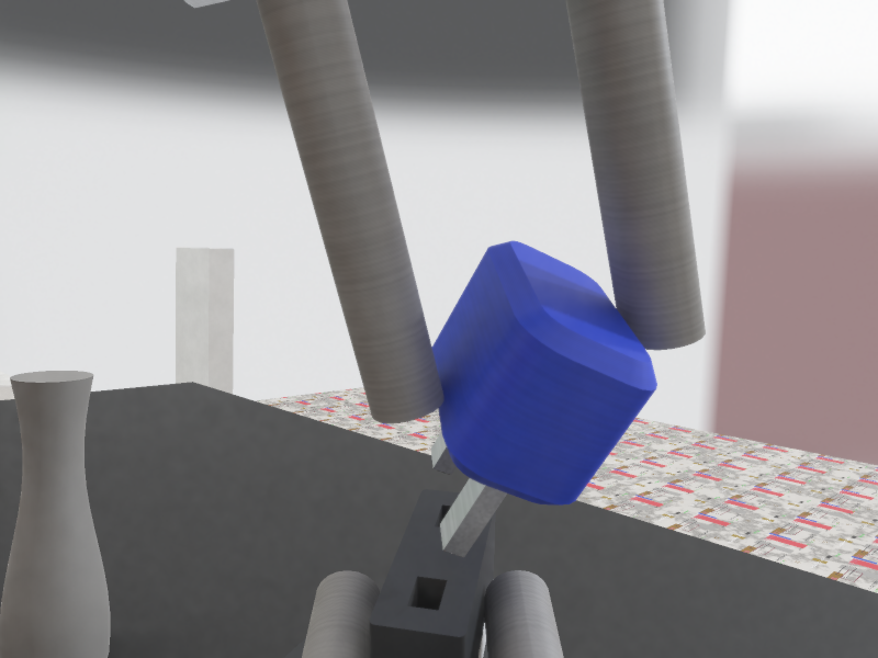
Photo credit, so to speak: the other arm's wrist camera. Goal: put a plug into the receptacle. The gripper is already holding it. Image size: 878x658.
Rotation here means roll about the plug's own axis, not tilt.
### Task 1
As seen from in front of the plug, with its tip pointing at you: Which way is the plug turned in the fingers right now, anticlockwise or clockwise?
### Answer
anticlockwise
